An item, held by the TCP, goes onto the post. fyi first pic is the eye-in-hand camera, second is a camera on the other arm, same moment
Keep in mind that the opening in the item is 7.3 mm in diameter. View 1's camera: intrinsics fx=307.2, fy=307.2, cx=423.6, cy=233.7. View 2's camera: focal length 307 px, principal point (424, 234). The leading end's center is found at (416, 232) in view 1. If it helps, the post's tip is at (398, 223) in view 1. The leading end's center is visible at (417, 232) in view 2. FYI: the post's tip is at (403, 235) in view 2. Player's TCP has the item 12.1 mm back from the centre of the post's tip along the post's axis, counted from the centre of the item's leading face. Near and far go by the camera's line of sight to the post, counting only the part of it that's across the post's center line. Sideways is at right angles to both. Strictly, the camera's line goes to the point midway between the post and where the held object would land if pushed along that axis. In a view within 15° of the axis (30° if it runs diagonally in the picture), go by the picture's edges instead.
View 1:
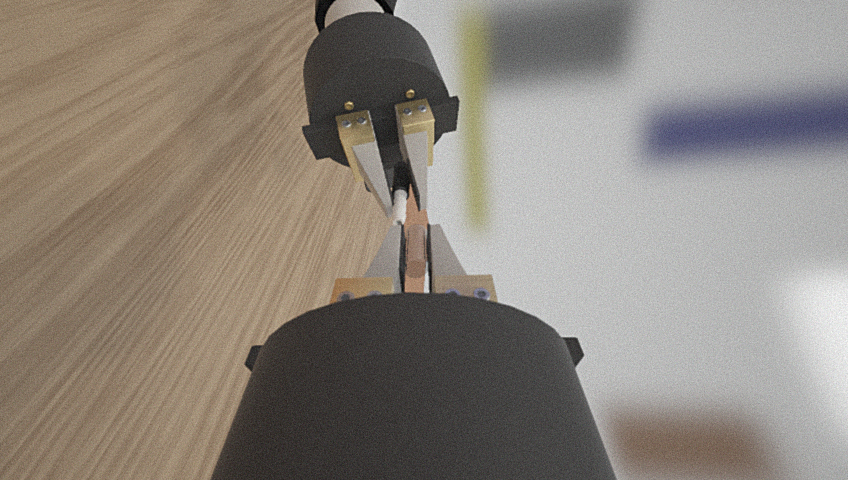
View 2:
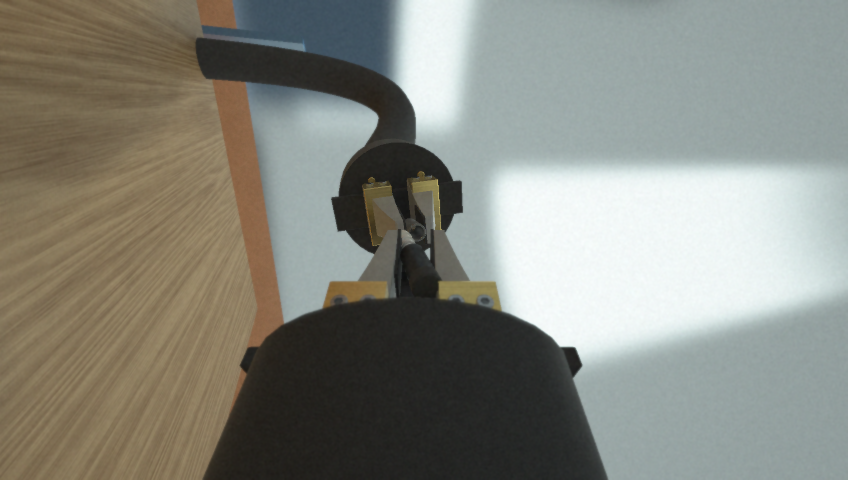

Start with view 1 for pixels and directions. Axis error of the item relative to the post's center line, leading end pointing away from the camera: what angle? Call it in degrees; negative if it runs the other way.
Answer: +9

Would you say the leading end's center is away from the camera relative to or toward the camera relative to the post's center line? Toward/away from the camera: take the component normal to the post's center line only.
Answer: toward

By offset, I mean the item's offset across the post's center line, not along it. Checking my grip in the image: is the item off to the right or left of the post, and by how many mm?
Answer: Right, 8 mm
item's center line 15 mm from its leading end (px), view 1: (416, 252)
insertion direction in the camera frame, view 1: [-0.02, -0.66, 0.75]
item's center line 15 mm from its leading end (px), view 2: (412, 228)
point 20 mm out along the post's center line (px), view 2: (397, 223)
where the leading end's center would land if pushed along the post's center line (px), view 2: (422, 240)
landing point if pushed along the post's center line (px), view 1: (416, 216)

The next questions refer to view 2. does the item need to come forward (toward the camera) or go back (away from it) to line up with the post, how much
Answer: forward, 7 mm
